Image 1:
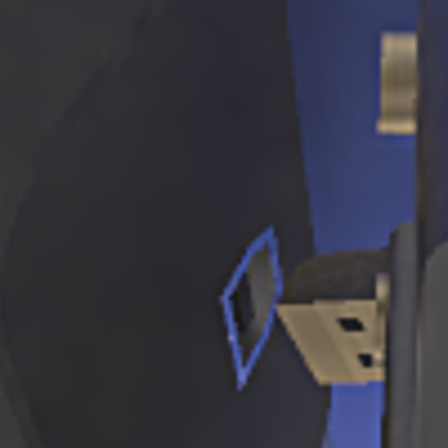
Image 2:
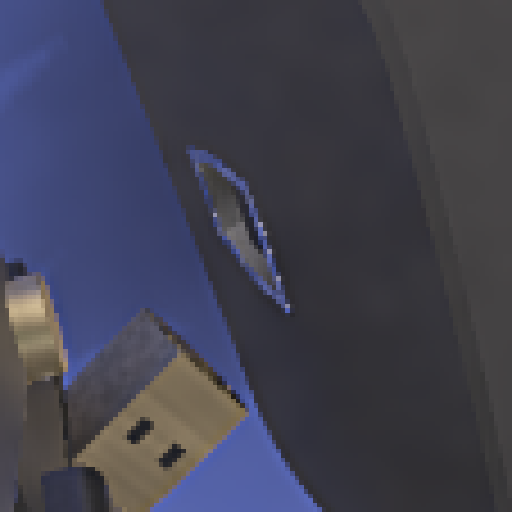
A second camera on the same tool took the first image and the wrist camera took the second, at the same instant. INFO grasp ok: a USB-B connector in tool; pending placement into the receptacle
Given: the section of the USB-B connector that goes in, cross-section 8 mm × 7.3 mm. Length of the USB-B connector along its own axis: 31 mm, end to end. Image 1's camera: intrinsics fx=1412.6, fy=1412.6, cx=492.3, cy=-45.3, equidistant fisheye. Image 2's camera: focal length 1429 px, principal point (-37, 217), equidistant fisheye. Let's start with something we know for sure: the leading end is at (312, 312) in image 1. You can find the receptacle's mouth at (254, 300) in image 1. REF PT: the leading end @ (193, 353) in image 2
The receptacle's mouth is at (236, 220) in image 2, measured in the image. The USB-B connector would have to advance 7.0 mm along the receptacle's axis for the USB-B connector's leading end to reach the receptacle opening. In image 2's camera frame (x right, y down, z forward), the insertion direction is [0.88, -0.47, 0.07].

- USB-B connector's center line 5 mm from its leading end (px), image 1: (369, 308)
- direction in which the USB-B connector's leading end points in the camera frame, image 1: [-0.90, 0.18, 0.40]
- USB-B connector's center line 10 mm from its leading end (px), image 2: (88, 459)
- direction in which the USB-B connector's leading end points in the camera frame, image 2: [0.69, -0.72, -0.10]
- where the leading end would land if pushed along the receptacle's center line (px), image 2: (283, 302)
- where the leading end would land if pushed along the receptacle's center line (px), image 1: (226, 294)

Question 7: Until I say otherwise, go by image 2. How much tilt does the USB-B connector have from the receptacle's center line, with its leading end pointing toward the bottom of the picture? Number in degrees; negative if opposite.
-17

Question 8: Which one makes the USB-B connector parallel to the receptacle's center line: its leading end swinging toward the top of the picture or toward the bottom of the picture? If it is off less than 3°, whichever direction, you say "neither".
down

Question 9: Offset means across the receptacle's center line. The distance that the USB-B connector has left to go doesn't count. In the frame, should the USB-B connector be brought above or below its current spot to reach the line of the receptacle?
Above

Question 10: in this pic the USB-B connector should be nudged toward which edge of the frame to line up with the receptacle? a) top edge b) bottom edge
a

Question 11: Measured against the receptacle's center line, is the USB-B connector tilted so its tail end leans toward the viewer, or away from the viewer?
away
